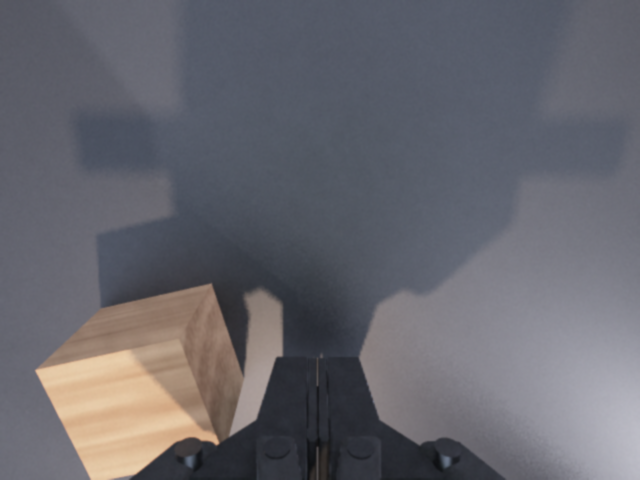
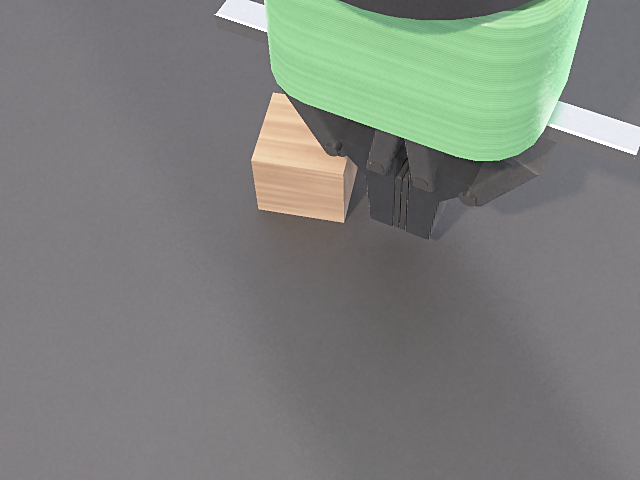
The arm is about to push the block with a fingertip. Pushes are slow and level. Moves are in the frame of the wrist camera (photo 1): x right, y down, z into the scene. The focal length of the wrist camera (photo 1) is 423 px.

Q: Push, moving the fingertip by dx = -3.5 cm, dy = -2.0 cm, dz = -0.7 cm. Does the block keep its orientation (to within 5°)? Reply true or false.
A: false

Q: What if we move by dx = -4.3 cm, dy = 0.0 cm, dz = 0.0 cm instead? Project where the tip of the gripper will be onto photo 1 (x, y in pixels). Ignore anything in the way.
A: (147, 382)

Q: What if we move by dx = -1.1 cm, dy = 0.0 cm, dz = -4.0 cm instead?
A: (245, 467)
